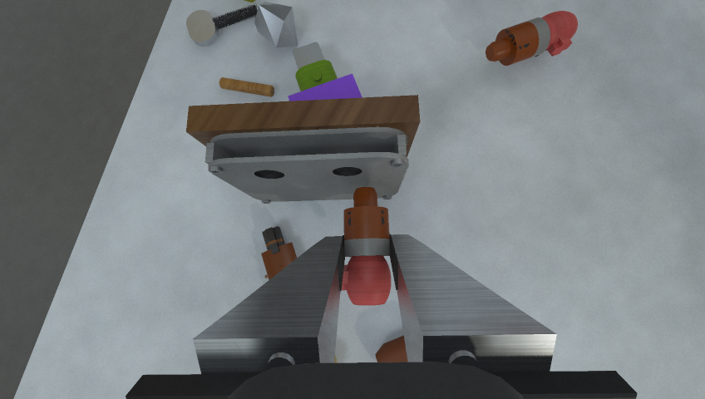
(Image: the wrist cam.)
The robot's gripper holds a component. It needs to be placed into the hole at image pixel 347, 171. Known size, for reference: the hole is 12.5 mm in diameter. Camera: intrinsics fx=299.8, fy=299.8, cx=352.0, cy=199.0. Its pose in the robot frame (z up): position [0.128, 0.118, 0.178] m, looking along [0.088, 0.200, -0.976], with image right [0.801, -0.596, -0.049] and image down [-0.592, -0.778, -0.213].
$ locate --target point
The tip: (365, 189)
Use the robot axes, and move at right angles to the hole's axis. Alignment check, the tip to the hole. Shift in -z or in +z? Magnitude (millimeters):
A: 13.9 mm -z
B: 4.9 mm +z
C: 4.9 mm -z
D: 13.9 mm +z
D
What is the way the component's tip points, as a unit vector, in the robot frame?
[0.58, 0.82, 0.00]
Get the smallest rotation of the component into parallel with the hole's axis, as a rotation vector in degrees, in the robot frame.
[0, 0, 0]
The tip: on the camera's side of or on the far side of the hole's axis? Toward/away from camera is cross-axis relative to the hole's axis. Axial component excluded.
far side
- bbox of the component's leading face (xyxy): [355, 186, 374, 191]
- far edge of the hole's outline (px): (347, 176)
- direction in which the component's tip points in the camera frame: [-0.02, -0.98, 0.21]
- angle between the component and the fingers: 61 deg
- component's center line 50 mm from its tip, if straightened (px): (368, 302)
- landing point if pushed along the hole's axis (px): (364, 180)
